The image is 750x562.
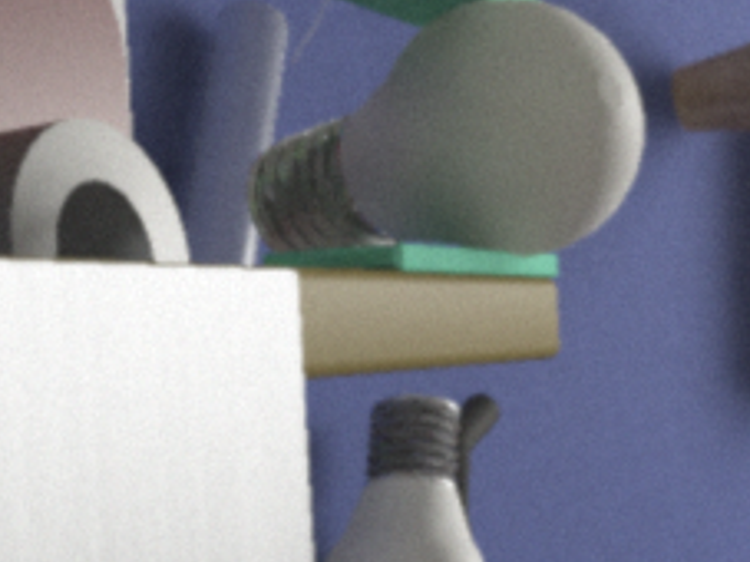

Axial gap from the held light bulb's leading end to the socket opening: 9.7 mm
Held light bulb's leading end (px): (298, 207)
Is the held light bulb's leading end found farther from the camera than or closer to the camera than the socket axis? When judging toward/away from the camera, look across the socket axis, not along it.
Farther
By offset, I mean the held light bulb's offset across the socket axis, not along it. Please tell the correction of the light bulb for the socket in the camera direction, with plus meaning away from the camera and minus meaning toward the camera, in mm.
-13.9 mm
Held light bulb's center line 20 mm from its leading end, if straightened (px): (512, 170)
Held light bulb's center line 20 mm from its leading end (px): (465, 145)
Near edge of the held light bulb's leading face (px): (248, 218)
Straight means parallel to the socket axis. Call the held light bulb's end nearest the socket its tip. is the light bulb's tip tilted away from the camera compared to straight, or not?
yes
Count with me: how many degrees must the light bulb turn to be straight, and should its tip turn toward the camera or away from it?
18.2 degrees, toward the camera.
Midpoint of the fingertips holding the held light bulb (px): (493, 143)
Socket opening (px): (107, 258)
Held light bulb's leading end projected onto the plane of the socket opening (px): (197, 224)
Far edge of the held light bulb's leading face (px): (344, 197)
